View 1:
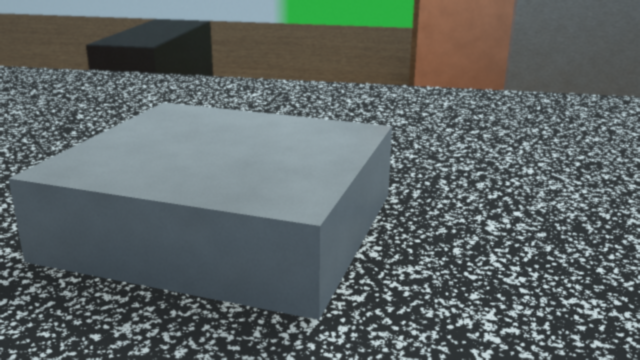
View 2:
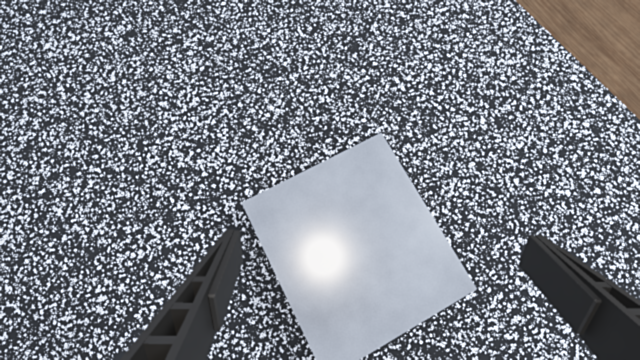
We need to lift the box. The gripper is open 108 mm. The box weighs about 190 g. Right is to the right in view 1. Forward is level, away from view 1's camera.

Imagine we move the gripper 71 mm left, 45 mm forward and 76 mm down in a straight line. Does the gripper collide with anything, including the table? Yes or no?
No
